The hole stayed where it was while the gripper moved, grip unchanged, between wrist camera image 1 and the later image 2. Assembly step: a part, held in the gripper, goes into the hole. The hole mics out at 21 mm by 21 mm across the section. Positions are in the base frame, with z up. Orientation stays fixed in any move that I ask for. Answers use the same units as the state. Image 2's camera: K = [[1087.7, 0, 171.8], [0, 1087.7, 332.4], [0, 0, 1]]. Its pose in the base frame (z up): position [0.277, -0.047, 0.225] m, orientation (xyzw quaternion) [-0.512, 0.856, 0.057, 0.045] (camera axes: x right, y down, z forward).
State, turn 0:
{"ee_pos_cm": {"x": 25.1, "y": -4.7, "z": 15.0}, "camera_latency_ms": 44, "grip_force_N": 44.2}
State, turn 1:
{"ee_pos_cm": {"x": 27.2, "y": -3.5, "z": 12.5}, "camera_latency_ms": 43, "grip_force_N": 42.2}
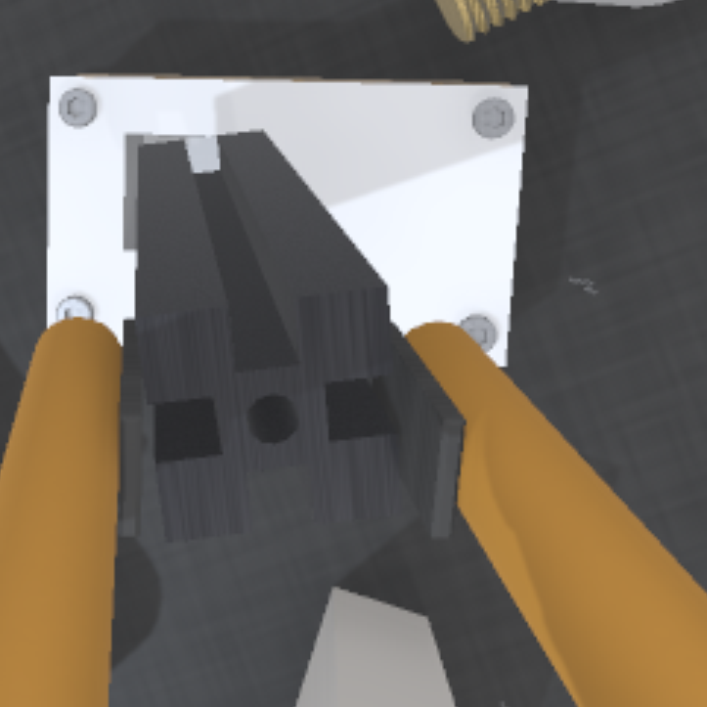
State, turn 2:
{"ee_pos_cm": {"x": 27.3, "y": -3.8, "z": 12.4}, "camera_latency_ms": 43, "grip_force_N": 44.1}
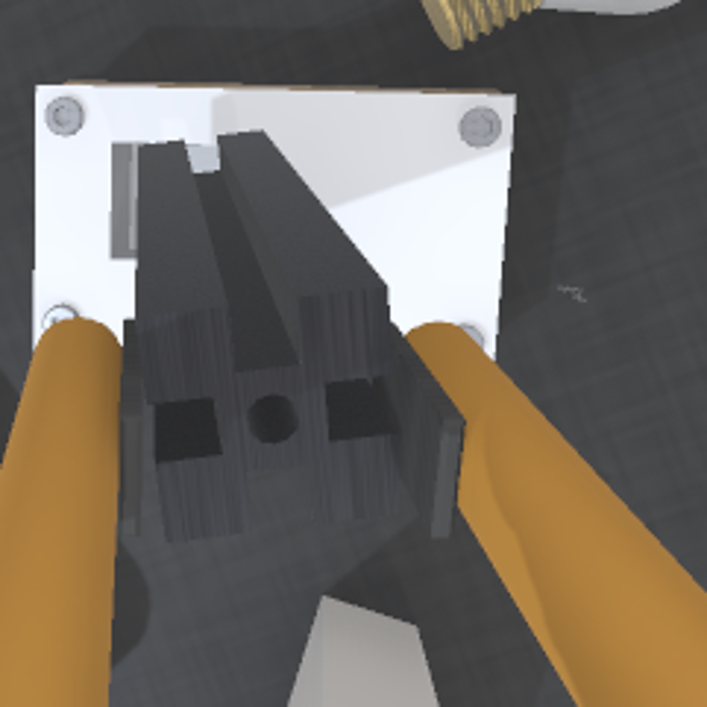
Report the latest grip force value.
44.1 N
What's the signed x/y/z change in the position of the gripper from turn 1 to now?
{"x": 0.1, "y": -0.3, "z": -0.1}
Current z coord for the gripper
12.4 cm
